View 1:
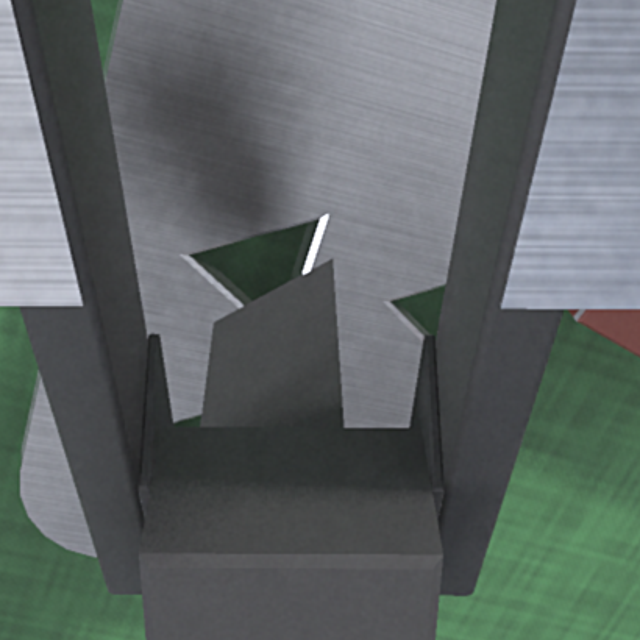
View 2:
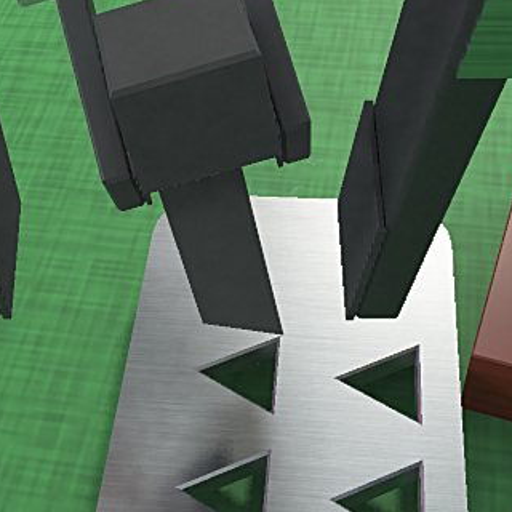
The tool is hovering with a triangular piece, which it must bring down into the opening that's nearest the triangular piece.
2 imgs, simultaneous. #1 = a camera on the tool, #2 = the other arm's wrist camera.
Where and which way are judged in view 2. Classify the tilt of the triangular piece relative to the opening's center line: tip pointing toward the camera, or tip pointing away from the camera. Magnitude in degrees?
0°

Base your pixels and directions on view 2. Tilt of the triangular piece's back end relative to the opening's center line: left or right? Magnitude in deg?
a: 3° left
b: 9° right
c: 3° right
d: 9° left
d

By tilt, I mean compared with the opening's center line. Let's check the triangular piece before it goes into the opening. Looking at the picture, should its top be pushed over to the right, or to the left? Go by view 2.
Right

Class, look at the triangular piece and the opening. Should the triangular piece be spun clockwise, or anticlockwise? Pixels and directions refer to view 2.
clockwise

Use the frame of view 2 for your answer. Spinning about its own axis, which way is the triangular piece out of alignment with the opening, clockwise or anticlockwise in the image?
It's out anticlockwise.

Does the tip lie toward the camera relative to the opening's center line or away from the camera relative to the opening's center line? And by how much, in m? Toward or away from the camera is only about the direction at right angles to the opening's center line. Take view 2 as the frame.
Away, 0.002 m

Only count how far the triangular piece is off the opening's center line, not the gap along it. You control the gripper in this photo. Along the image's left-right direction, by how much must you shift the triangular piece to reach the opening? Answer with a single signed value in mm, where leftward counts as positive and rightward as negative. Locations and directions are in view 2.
+1 mm

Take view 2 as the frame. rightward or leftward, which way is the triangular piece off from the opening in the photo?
rightward
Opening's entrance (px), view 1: [264, 274]
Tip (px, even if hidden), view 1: [292, 319]
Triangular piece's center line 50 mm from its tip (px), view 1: [291, 481]
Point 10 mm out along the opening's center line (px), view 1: [272, 298]
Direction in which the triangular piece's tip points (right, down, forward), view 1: [0.00, -0.56, 0.83]
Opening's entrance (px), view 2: [248, 372]
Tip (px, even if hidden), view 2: [251, 313]
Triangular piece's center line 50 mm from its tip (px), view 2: [211, 172]
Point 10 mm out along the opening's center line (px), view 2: [248, 350]
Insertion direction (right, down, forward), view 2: [0.06, 0.67, 0.74]
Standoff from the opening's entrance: 0.022 m
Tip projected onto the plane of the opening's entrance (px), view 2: [252, 365]
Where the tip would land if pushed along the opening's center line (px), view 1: [272, 262]
